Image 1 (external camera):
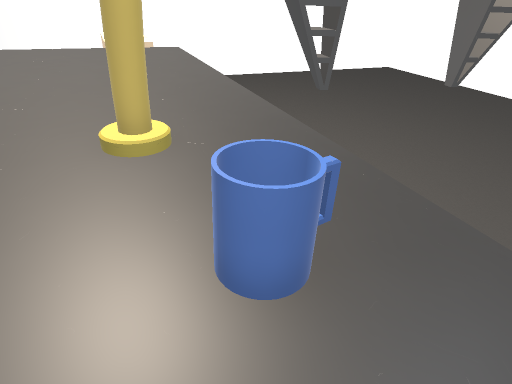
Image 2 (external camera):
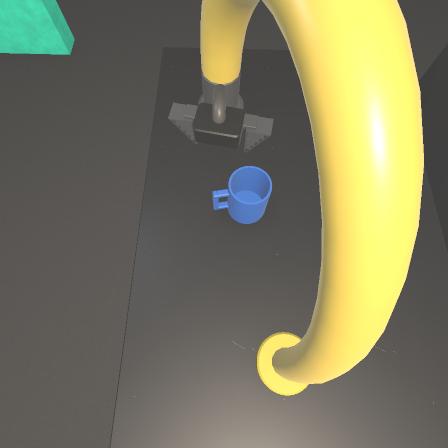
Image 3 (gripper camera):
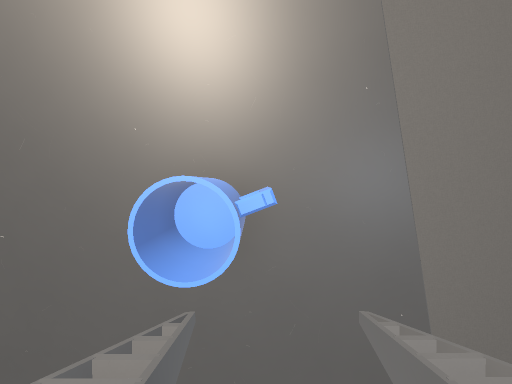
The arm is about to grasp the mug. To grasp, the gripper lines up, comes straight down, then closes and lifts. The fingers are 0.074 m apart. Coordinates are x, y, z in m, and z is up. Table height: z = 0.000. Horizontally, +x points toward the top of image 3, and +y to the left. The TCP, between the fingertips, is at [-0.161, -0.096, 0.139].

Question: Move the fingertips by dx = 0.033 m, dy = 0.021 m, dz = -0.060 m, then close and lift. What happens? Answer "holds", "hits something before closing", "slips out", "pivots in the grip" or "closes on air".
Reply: holds

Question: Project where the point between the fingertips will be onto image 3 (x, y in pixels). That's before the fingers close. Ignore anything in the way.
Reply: [239, 222]

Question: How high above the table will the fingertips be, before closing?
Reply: 0.079 m
